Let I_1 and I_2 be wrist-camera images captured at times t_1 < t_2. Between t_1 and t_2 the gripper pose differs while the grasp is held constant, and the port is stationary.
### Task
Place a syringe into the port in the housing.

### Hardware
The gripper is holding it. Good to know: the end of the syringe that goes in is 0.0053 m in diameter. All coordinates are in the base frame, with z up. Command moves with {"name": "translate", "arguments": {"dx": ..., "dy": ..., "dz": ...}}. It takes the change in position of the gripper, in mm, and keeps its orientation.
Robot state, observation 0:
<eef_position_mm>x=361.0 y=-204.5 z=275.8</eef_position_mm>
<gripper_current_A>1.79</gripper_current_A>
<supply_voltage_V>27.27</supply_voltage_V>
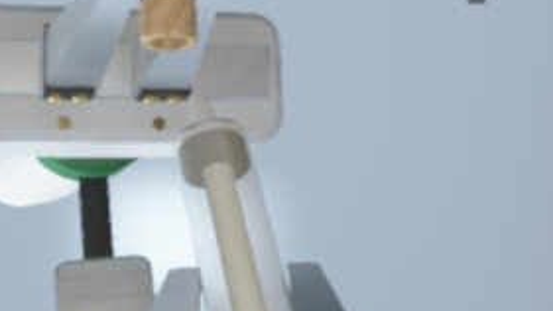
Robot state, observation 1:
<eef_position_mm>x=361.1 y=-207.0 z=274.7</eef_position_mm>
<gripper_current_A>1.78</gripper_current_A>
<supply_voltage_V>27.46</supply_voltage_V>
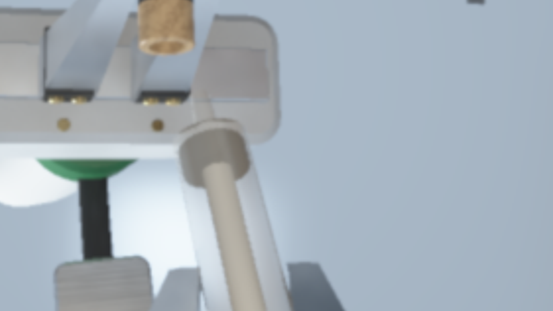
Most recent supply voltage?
27.46 V
